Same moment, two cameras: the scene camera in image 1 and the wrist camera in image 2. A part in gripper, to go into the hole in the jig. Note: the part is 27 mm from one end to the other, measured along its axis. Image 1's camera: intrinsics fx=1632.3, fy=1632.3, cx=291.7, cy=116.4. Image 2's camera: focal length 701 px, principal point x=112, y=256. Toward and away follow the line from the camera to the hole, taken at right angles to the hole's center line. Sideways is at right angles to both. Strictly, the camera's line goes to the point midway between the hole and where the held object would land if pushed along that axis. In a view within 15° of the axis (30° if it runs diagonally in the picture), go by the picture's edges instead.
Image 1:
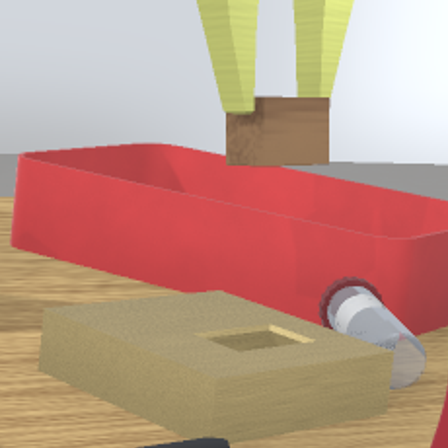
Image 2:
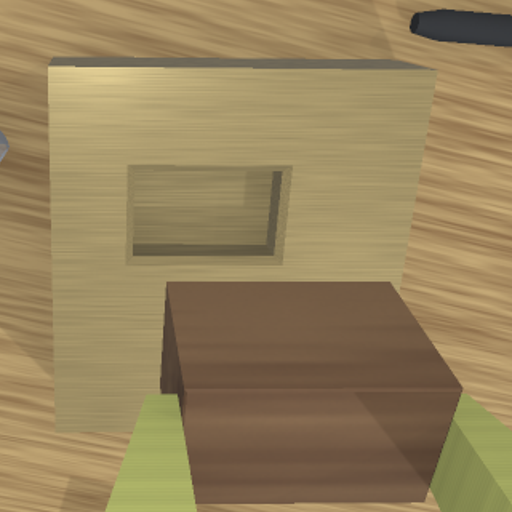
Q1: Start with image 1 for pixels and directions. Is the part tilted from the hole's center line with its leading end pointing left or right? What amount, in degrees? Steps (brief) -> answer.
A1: Leading end at x=277, y=164
20 mm back along its center line: x=278, y=113
If it were straight, that would be at x=283, y=114
The difference has a component of 5.5 px left
At about 2.55 px/mm, that's 5.5 / 2.55 = 2.2 mm
Its rear end leans asin(2.2 / 20) = 6° that way, so its leading end points right
Answer: right, 6°
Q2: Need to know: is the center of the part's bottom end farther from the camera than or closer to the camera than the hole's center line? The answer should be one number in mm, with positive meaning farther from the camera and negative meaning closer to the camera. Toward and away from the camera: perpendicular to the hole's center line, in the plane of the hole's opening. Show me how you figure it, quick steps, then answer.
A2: Image 1: leading end at x=277, y=164, hole at x=255, y=337
Image 2: leading end at x=269, y=334, hole at x=207, y=216
Let g be the gap along the axis, d the offset away from image 1's camera, and s the offset to the right in image 1
s ≈ 1.4 mm
In image 1 it looks 67.7 mm out along the axis: 0.97 g + 0.25 d = 67.7
In image 2 it looks 0.8 mm across the axis (right is positive): -0.95 d - 0.3 s = 0.8
Solving: g = 70.1 mm, d = -1.3 mm
Answer: -1.3
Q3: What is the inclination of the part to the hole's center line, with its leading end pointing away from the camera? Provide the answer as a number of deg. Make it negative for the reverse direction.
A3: -6
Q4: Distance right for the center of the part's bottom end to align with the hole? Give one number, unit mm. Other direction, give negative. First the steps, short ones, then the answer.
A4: Leading end at x=277, y=164, hole at x=255, y=337
Gap along the axis ≈ 70.2 mm
Pushed straight in, it lands at x=258, y=338
Its miss has a component of 3.6 px right
Scale that way ≈ 2.51 px/mm
Offset = 3.6 / 2.51 = 1.4 mm
Answer: -1.4
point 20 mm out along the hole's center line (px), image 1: x=260, y=288
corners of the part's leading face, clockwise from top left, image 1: x=225, y=165, x=291, y=163, x=329, y=164, x=263, y=166
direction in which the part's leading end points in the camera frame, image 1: [0.00, 1.00, 0.00]
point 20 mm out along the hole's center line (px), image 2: x=219, y=242
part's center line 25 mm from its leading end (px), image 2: x=309, y=442
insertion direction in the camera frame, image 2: [-0.02, -0.36, 0.93]
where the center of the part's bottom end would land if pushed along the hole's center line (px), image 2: x=207, y=209
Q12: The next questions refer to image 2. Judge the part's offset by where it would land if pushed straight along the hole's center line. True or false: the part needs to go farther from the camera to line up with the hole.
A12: True
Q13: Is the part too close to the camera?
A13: Yes.
